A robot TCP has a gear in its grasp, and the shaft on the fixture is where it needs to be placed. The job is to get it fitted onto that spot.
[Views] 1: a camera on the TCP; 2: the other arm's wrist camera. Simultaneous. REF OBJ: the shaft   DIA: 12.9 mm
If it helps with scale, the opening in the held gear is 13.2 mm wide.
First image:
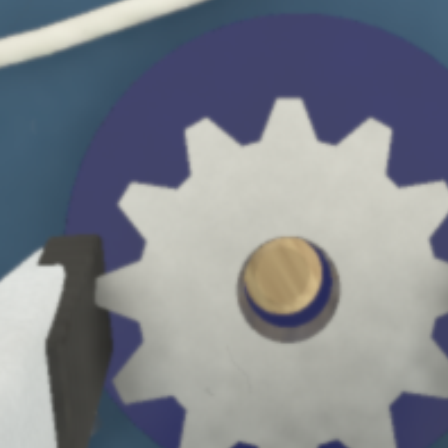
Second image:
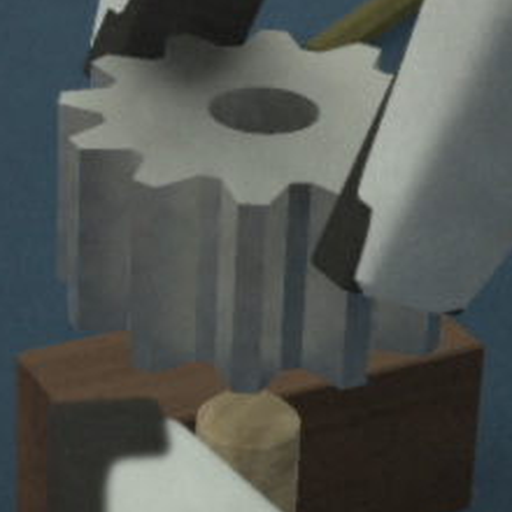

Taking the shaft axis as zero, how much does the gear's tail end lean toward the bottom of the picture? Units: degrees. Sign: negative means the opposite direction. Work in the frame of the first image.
0
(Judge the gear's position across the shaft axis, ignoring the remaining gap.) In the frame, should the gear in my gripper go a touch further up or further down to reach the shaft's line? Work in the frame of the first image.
up
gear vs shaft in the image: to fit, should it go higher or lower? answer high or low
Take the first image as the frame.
high
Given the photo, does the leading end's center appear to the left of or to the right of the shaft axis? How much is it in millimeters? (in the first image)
Right, 1 mm
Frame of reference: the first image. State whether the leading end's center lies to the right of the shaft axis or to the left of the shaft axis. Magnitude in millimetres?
Right, 1 mm
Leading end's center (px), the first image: (288, 282)
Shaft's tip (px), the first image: (282, 274)
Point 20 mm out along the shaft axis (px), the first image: (282, 278)
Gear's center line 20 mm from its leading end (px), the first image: (288, 287)
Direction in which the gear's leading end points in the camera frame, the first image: [-0.06, 0.19, 0.98]
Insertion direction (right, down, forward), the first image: [-0.06, 0.19, 0.98]
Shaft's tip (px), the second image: (248, 406)
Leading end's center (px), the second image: (255, 287)
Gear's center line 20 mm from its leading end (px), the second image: (262, 139)
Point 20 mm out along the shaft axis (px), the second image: (255, 264)
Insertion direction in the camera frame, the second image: [0.00, 0.92, 0.39]
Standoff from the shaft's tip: 16 mm
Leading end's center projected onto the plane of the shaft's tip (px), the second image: (250, 402)
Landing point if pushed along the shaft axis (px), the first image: (288, 278)
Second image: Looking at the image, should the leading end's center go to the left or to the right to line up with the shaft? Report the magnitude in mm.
0 mm
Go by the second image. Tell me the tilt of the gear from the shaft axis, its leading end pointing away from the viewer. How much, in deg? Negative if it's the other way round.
0
